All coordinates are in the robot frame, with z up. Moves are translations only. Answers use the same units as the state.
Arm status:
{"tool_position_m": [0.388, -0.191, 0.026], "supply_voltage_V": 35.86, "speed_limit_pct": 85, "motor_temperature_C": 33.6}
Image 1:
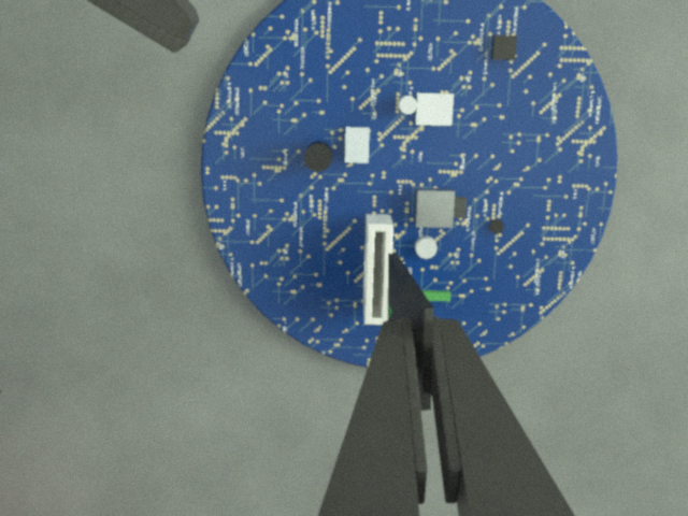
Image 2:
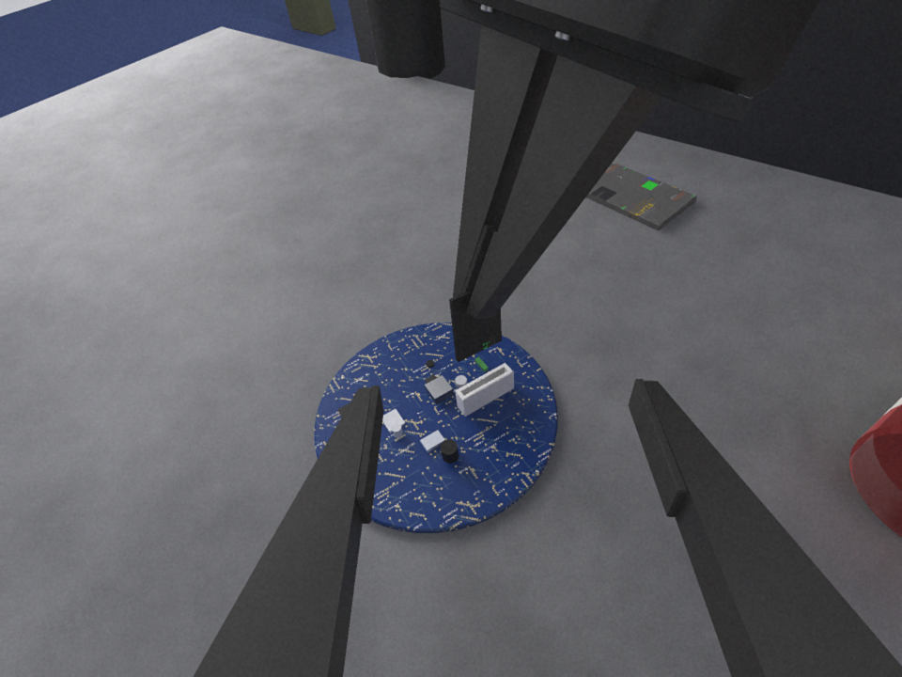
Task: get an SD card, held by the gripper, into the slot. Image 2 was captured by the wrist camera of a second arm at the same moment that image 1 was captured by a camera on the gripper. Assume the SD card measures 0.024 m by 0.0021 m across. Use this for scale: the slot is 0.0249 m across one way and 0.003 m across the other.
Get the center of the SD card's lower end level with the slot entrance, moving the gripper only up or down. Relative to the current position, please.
[0.000, 0.000, -0.020]
